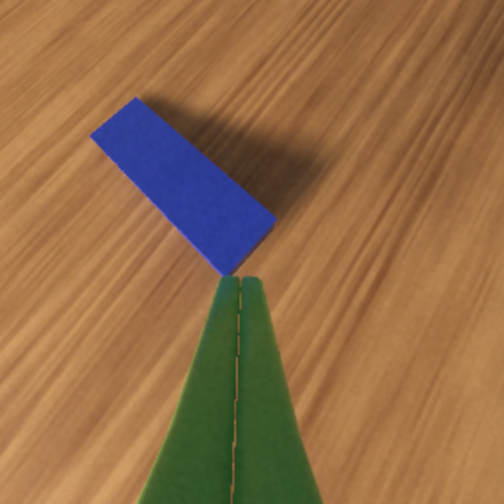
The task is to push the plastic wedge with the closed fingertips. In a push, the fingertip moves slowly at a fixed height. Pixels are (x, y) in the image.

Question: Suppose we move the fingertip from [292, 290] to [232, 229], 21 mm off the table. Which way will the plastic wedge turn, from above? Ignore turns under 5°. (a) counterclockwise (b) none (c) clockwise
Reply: b
